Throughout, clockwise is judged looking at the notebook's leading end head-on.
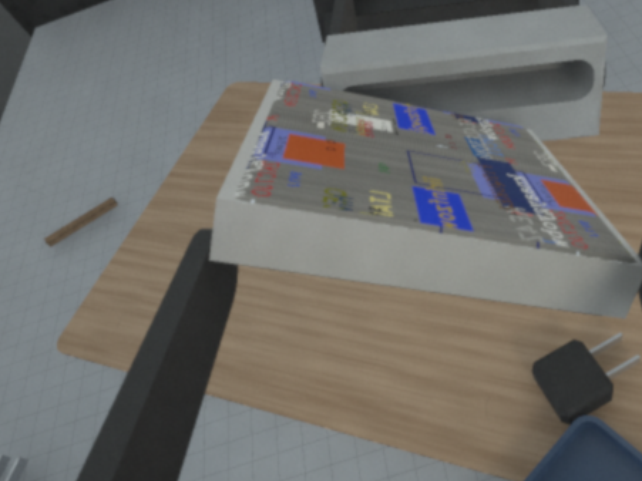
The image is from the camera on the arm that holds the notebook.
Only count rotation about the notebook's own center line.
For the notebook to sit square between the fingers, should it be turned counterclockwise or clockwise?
clockwise
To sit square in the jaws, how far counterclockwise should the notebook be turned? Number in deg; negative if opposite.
-14
